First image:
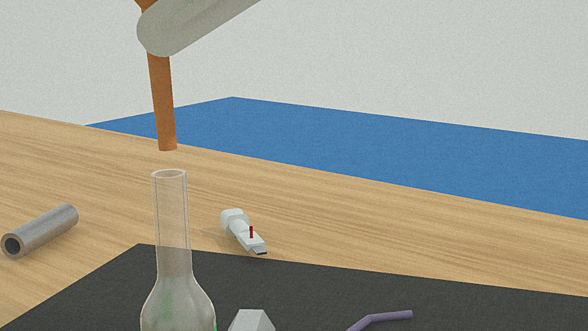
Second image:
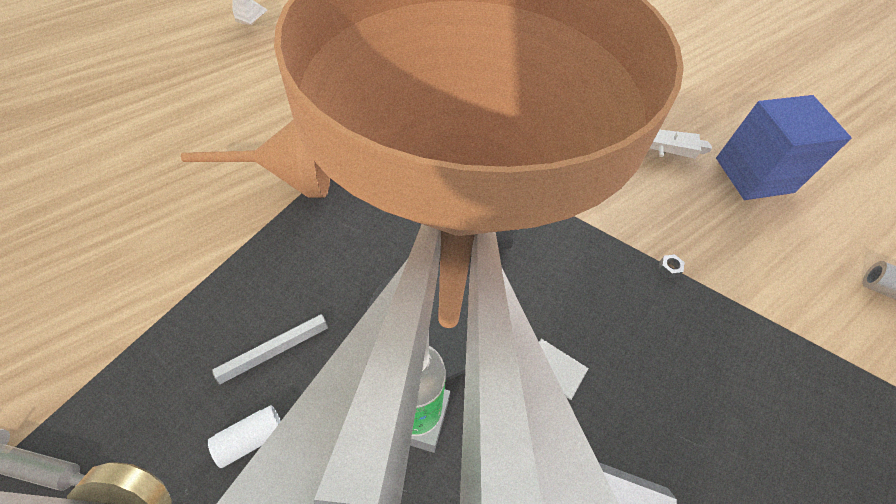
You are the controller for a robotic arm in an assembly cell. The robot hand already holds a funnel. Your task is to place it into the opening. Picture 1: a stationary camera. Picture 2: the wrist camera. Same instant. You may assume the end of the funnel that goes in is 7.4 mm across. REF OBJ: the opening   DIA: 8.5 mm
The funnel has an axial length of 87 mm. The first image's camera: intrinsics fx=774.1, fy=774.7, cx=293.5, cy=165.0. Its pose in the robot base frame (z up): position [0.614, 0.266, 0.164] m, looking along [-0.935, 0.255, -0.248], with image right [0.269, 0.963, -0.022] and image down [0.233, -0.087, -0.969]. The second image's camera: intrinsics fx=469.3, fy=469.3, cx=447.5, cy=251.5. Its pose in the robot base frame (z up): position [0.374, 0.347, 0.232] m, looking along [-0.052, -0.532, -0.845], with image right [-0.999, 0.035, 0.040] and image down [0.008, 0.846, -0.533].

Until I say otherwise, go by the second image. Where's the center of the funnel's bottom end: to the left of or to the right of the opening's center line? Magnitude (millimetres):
11.1 mm right
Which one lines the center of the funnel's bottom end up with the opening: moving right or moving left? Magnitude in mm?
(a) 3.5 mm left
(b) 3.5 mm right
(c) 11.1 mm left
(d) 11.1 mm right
c
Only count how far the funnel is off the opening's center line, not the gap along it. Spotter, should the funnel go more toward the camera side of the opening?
No
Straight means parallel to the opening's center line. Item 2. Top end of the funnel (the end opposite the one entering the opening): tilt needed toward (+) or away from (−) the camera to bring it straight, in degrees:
2°
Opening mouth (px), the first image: (168, 173)
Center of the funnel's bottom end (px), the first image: (168, 149)
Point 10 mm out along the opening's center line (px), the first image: (166, 142)
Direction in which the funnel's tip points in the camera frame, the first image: [0.06, 0.97, 0.25]
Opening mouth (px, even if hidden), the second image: (410, 321)
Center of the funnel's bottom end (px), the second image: (448, 318)
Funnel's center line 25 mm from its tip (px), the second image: (453, 272)
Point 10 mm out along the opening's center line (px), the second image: (409, 307)
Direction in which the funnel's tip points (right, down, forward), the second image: [-0.05, 0.57, 0.82]
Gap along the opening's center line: 5.2 mm
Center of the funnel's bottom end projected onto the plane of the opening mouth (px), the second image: (447, 325)
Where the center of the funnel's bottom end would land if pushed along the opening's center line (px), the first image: (169, 164)
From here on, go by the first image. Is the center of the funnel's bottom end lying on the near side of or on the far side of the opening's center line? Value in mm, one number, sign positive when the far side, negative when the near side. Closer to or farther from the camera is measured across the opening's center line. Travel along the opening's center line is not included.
11.2
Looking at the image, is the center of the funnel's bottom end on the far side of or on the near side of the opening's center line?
Far side
